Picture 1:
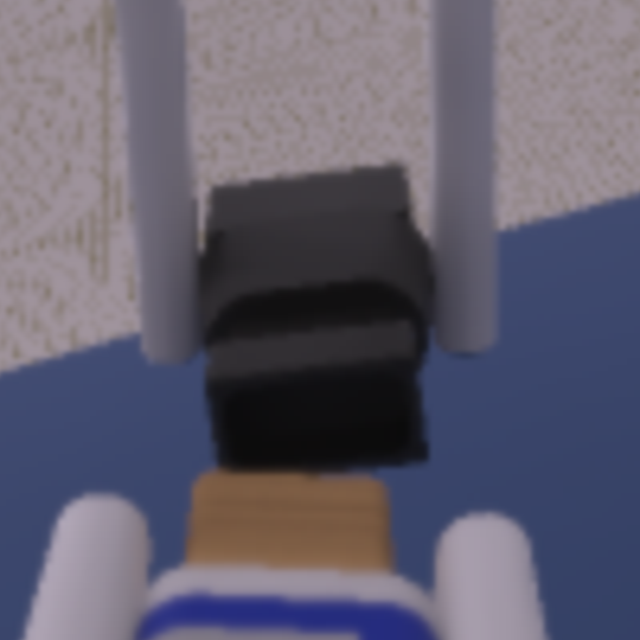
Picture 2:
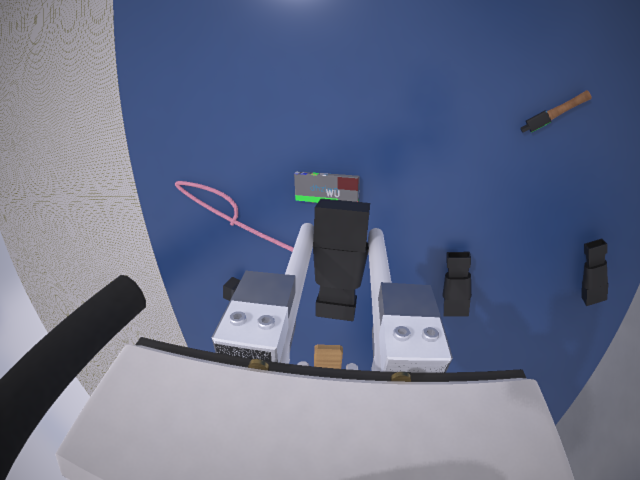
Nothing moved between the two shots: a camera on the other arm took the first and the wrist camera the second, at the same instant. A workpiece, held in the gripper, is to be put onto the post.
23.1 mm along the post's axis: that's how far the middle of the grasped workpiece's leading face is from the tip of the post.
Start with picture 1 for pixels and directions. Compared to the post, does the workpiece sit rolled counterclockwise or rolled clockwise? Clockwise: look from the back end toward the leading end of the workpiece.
Clockwise

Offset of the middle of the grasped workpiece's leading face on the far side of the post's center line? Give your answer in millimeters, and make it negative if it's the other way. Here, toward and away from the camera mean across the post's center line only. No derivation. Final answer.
2

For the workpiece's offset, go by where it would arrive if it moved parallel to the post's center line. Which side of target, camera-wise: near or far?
Far.

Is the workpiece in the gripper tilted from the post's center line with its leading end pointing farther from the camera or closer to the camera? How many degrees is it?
0.5 degrees farther

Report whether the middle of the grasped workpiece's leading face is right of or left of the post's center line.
Right

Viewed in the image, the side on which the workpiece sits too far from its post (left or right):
Right
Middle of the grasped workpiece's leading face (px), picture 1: (317, 421)
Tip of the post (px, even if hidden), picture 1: (290, 505)
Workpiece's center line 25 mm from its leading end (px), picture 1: (316, 329)
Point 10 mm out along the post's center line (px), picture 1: (291, 457)
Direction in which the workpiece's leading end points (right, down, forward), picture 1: [-0.05, 0.46, -0.89]
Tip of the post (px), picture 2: (328, 347)
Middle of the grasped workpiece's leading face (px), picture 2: (335, 313)
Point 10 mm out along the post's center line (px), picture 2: (329, 333)
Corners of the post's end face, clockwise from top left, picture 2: (317, 344), (339, 345), (340, 349), (317, 348)
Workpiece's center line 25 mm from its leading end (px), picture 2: (338, 272)
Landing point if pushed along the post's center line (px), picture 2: (333, 344)
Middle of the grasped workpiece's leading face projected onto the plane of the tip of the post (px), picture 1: (318, 526)

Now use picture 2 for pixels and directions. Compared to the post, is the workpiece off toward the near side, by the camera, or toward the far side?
Toward the far side, 2 mm.
